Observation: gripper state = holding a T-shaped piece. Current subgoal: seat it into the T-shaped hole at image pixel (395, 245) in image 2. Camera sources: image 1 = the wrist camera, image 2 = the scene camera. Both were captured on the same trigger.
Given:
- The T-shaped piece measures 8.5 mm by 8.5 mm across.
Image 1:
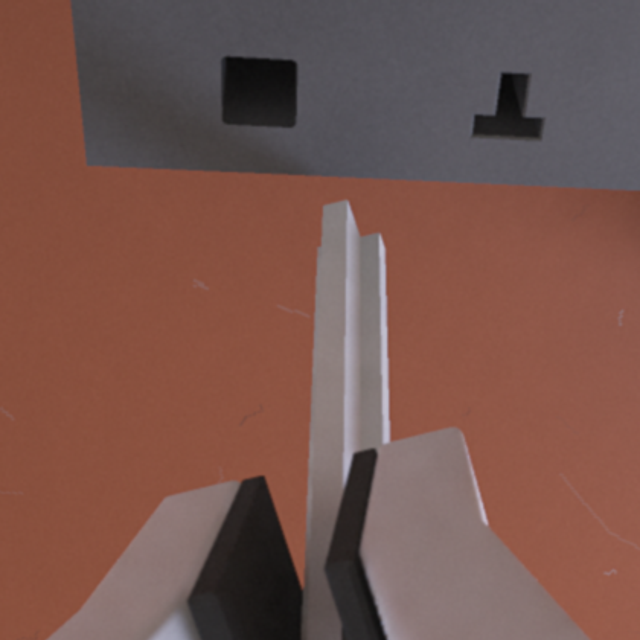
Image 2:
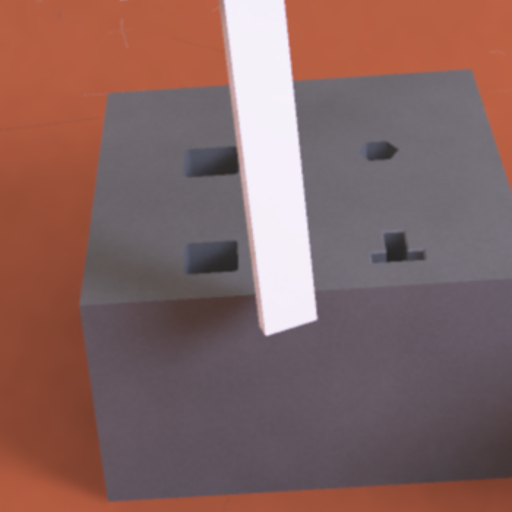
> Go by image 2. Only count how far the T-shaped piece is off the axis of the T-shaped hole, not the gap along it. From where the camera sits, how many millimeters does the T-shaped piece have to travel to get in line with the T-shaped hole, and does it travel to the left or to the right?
18.9 mm, to the right
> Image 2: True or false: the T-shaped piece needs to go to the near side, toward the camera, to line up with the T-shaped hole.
False
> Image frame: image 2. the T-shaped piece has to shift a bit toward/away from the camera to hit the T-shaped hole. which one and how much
away, 19.2 mm
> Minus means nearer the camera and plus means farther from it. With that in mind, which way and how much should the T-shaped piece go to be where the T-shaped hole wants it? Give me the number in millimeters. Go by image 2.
+19.2 mm
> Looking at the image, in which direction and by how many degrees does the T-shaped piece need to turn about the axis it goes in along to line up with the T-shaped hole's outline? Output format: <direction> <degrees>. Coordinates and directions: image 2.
clockwise 20
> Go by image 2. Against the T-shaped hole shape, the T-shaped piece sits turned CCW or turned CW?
CCW
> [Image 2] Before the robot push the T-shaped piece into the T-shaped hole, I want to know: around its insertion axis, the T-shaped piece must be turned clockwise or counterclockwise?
Clockwise
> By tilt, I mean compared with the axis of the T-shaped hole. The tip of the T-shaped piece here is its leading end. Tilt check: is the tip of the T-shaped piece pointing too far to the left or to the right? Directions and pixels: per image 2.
right
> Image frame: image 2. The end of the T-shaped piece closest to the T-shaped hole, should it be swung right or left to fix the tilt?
It should be swung left.
